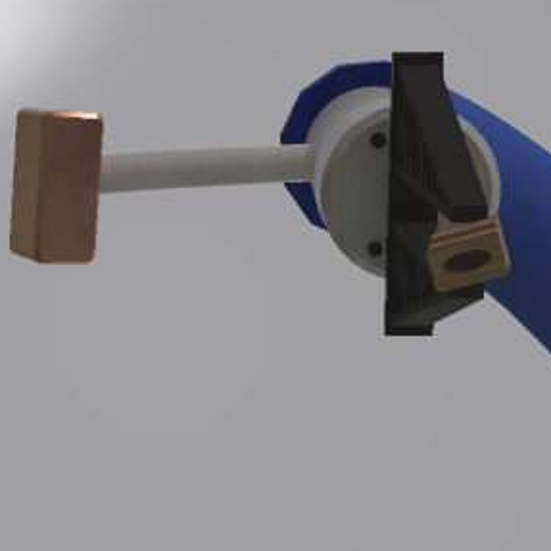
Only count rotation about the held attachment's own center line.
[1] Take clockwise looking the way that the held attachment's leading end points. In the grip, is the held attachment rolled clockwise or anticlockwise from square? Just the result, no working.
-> clockwise
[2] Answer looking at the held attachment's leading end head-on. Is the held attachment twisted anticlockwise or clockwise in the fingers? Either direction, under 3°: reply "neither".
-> anticlockwise
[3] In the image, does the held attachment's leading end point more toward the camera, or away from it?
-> toward
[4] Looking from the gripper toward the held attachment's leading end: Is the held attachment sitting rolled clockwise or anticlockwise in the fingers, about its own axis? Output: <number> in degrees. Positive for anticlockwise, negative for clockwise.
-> -17
